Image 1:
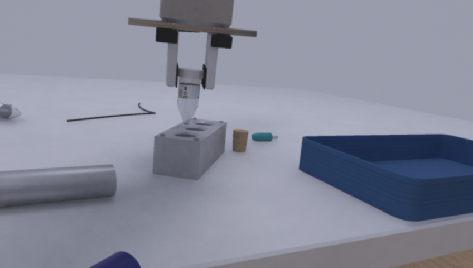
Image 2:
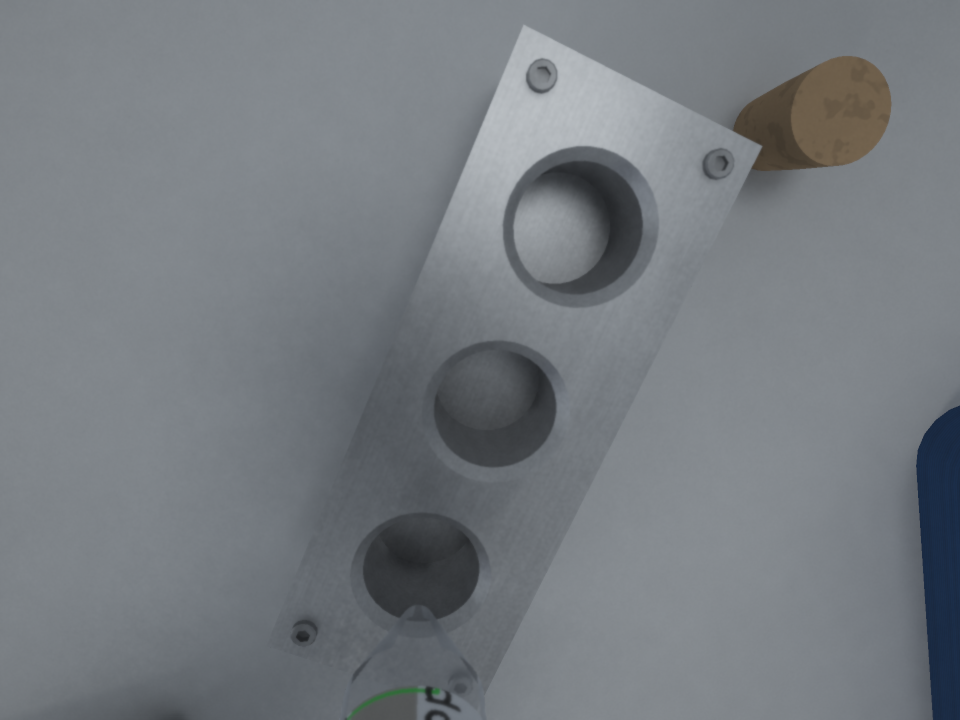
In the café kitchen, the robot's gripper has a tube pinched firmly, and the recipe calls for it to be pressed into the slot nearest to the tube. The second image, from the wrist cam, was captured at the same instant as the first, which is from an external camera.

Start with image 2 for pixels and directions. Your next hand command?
Move the tube 1.0 mm towards the camera. Then guide it straight in.
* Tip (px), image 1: [186, 123]
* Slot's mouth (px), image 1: [185, 134]
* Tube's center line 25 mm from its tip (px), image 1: [188, 97]
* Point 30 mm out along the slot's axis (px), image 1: [187, 102]
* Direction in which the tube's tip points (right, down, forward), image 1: [-0.11, 0.97, 0.22]
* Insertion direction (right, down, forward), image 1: [-0.09, 0.98, 0.19]
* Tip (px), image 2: [417, 617]
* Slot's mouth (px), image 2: [421, 576]
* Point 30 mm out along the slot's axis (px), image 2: [411, 707]
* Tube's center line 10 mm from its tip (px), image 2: [415, 662]
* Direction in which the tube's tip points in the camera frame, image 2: [-0.07, -0.25, 0.96]
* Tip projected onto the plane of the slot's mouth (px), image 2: [420, 581]
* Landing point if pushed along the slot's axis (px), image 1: [185, 134]
